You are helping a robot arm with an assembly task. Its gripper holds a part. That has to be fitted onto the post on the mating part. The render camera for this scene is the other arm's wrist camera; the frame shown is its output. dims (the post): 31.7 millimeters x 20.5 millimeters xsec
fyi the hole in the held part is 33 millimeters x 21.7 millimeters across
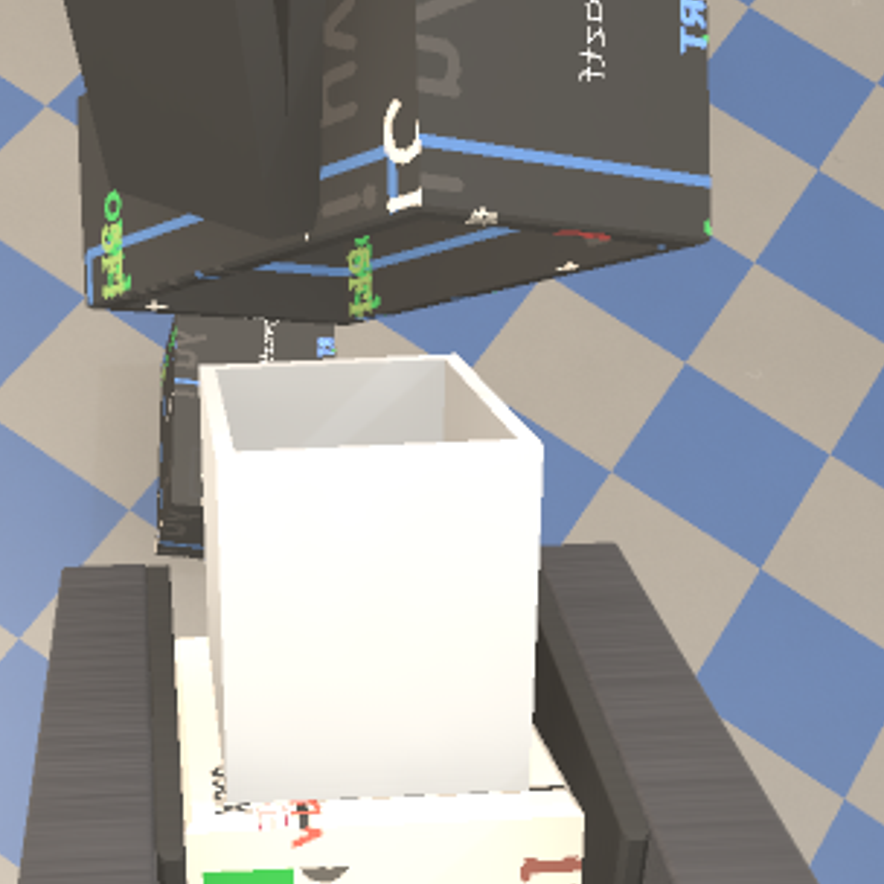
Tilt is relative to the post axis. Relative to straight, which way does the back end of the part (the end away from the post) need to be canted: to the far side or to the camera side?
Camera side
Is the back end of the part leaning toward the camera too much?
No
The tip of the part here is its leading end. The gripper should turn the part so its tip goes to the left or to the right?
So the tip goes to the left.
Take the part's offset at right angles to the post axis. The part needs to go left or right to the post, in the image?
Left
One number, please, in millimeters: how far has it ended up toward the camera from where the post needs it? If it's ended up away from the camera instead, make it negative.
-2.7 mm
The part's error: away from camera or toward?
Away from the camera.
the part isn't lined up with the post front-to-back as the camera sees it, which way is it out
back, away from the camera
